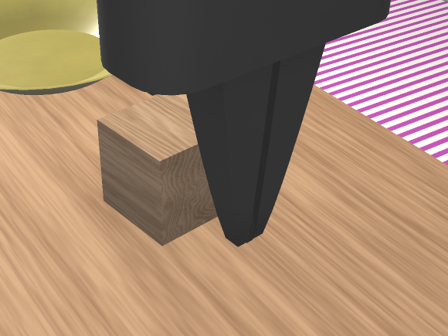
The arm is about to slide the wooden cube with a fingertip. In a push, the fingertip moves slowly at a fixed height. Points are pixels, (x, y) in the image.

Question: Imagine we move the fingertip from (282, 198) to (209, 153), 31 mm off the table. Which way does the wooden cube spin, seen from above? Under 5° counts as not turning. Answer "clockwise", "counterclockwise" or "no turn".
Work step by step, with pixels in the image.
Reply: In the image, it goes mostly left.
The center of mass is at (168, 164). Projected to the push's height, it's at (168, 158).
The push's line passes above the center of mass.
Pushing left, above the center of mass, turns it counterclockwise.
Answer: counterclockwise
